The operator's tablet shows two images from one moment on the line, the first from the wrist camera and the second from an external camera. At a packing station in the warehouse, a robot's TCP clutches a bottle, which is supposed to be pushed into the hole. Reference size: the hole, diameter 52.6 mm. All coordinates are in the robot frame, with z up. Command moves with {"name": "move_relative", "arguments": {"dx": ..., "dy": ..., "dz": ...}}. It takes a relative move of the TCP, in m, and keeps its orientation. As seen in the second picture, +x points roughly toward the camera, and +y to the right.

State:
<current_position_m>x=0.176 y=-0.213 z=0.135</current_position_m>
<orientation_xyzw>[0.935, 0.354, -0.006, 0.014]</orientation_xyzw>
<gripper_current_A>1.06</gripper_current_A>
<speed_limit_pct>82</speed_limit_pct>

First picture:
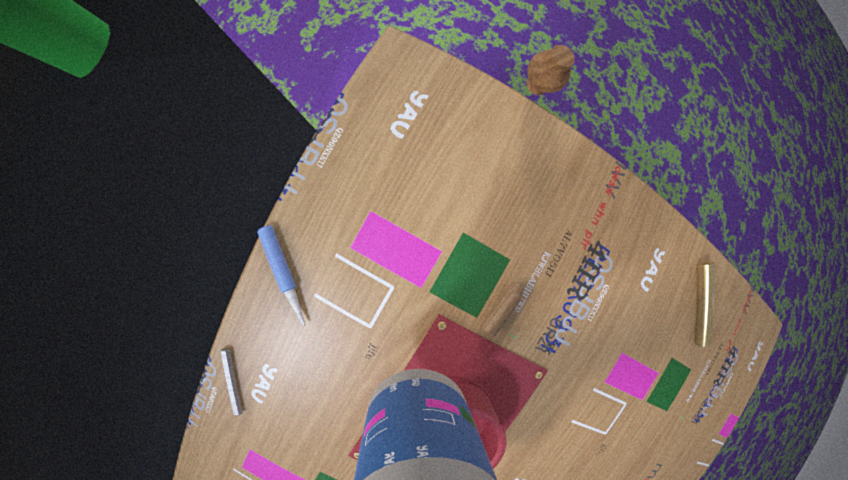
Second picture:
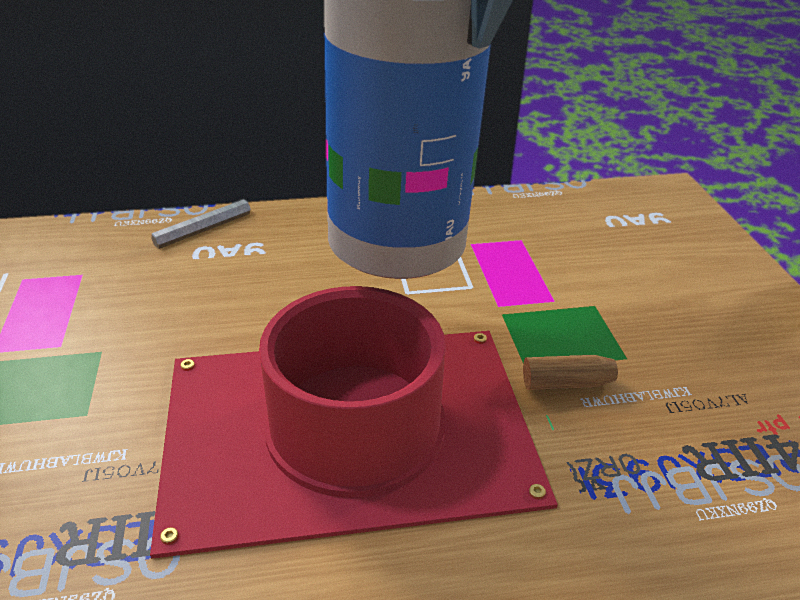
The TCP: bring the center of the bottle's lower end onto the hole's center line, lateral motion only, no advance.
{"name": "move_relative", "arguments": {"dx": 0.041, "dy": -0.015, "dz": 0.000}}

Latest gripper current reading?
1.06 A

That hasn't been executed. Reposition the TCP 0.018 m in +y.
{"name": "move_relative", "arguments": {"dx": 0.000, "dy": 0.018, "dz": 0.000}}
